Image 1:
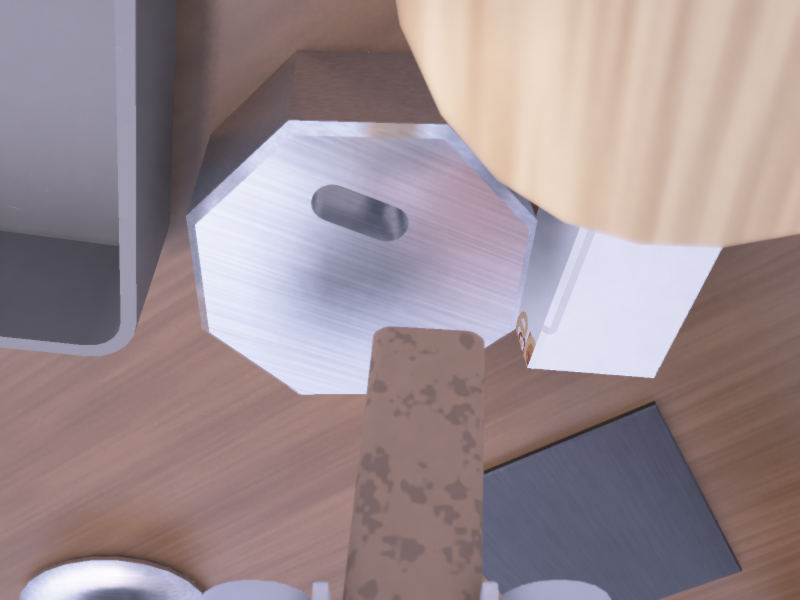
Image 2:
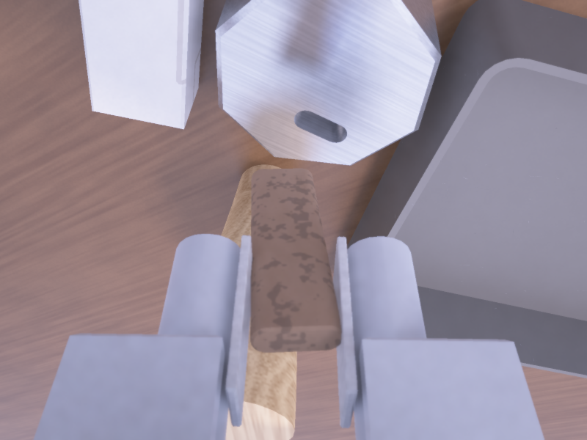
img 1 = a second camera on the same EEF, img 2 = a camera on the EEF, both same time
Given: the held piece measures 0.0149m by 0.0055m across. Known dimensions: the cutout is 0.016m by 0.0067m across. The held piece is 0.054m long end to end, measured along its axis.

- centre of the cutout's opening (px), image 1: (360, 213)
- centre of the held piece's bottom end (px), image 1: (428, 337)
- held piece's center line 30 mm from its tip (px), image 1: (414, 568)
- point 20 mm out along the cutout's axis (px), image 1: (364, 292)
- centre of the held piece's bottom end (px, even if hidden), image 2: (282, 177)
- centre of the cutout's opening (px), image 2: (320, 127)
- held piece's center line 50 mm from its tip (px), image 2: (295, 321)
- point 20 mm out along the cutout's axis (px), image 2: (316, 176)
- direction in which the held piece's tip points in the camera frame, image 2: [-0.07, -0.54, 0.84]
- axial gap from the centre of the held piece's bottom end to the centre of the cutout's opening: 25.4 mm
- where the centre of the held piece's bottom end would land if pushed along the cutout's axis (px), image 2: (291, 113)
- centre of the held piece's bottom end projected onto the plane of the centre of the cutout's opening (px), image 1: (413, 233)
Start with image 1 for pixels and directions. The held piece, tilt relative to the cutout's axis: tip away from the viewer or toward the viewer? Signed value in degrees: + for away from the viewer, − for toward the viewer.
-16
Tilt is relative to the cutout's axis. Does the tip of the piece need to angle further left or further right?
Further left
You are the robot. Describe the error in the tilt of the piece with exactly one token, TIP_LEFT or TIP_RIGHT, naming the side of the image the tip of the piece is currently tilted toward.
TIP_RIGHT
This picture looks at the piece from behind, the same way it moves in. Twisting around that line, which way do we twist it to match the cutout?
Clockwise.
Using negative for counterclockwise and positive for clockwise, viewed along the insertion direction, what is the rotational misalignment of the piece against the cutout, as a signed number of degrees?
-26°
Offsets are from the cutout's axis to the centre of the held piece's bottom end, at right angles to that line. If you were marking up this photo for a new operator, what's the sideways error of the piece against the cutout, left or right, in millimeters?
Right, 8.0 mm
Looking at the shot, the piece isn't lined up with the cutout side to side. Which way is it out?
Right
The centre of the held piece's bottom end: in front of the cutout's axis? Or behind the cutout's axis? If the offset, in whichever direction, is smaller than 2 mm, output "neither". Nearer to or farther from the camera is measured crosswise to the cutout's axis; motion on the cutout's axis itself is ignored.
behind
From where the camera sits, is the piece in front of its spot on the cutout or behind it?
behind
